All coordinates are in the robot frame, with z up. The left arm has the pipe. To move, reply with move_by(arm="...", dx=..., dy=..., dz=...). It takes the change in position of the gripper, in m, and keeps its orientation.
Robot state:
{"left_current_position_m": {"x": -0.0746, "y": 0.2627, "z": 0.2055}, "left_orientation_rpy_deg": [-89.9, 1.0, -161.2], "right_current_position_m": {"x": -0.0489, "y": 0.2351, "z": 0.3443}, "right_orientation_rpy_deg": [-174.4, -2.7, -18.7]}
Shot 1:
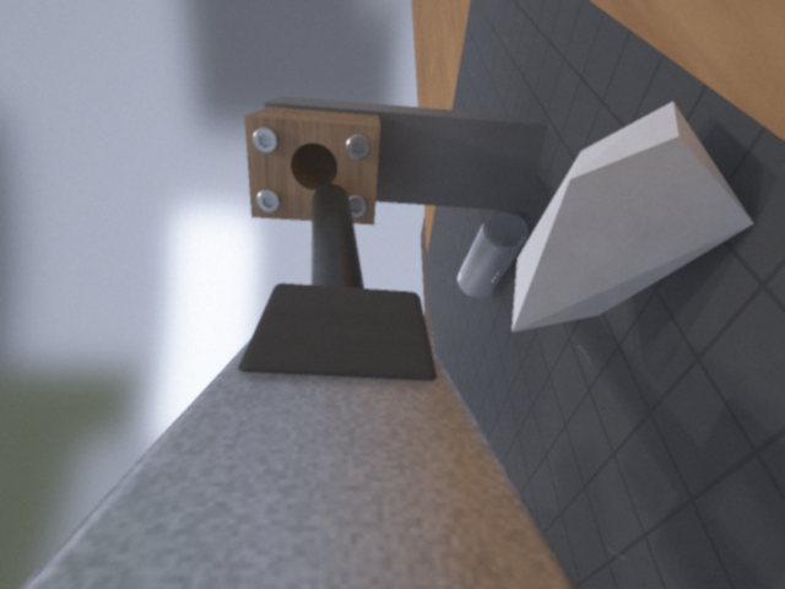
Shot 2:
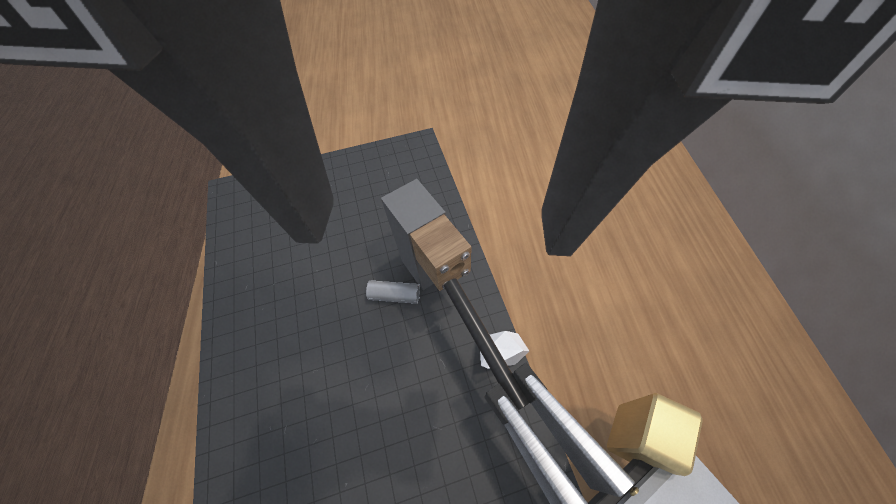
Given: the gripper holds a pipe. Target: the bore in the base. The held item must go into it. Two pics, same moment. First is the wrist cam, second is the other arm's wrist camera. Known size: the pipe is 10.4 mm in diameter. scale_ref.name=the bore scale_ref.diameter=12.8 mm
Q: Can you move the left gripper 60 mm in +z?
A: move_by(arm="left", dx=0.0000, dy=0.0000, dz=0.0600)
